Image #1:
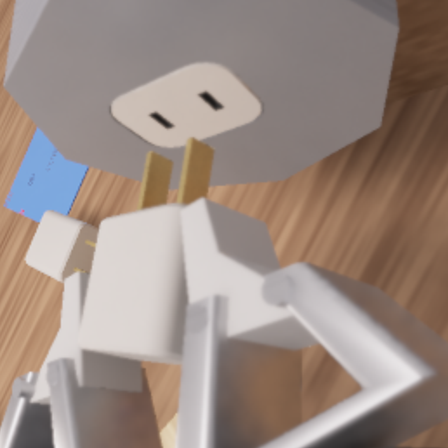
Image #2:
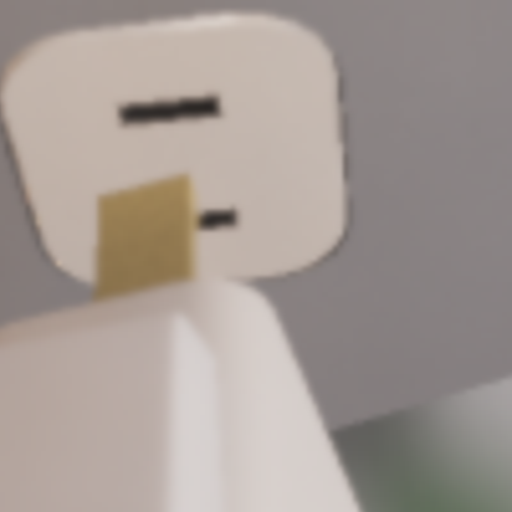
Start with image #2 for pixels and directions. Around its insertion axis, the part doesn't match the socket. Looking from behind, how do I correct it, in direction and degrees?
Clockwise by 12°

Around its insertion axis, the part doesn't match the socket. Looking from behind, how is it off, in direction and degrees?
Counter-clockwise by 12°

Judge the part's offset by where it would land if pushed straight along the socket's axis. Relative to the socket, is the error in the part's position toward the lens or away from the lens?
Toward the lens

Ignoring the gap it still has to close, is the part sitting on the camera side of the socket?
Yes

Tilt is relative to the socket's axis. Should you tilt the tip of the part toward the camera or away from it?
toward

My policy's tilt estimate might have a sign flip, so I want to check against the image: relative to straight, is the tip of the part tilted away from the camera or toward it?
The tip is tilted away from the camera.

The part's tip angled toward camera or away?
away
